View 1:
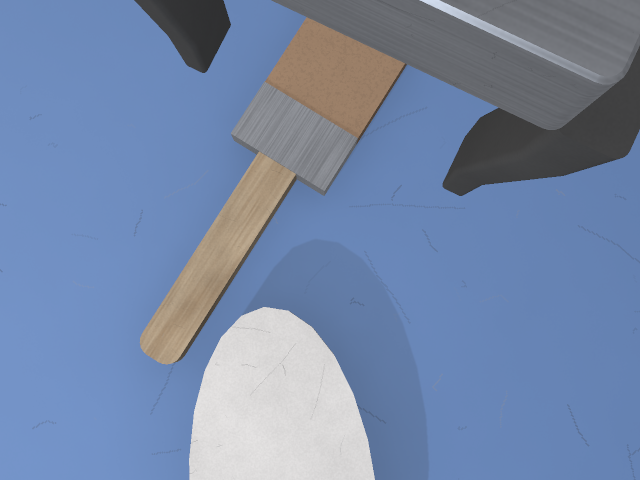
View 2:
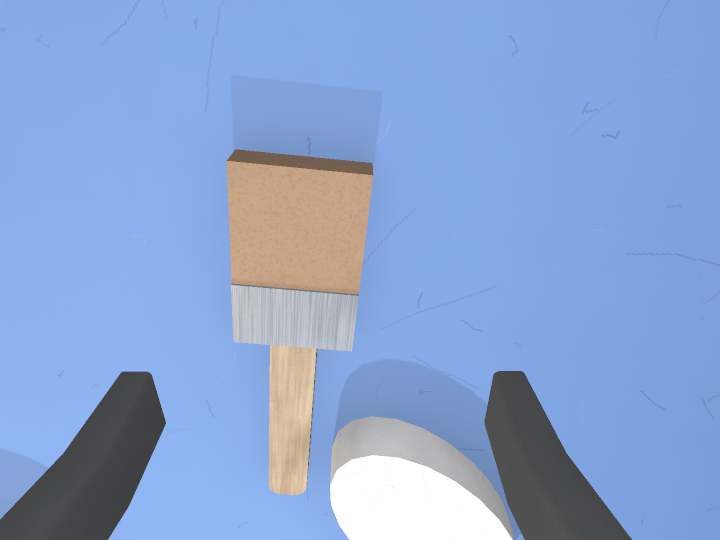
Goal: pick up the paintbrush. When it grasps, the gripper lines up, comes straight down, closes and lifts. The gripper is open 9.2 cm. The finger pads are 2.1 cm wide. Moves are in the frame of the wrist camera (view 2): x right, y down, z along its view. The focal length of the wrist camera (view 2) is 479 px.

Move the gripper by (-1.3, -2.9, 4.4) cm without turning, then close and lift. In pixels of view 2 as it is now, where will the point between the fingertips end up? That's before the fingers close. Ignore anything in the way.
(298, 289)

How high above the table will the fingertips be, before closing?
0.7 cm

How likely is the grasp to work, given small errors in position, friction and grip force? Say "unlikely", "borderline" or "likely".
likely

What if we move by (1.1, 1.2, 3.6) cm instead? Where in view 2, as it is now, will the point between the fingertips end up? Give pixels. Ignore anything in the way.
(363, 406)

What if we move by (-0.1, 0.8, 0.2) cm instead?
(319, 426)

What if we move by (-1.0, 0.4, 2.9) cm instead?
(301, 389)

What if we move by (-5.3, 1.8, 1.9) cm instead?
(161, 440)
